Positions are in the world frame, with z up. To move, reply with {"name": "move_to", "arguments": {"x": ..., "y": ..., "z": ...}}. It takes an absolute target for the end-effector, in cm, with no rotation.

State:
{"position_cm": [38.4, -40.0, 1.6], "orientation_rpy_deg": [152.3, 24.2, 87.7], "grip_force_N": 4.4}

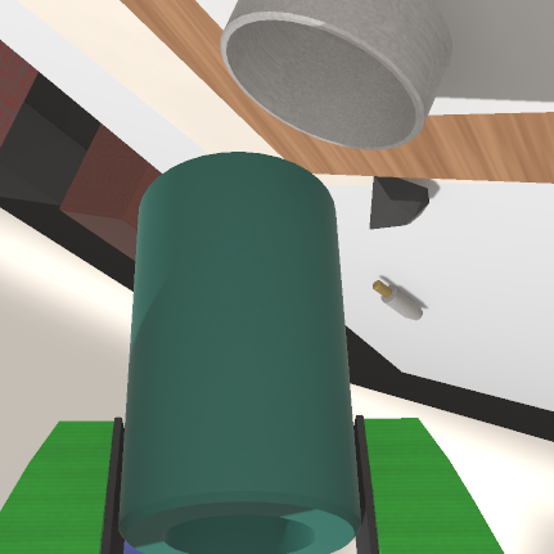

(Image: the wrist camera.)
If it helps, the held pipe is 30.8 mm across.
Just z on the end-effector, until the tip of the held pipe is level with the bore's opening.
{"name": "move_to", "arguments": {"x": 38.4, "y": -40.0, "z": -0.8}}

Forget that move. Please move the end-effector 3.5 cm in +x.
{"name": "move_to", "arguments": {"x": 41.9, "y": -40.0, "z": 1.6}}
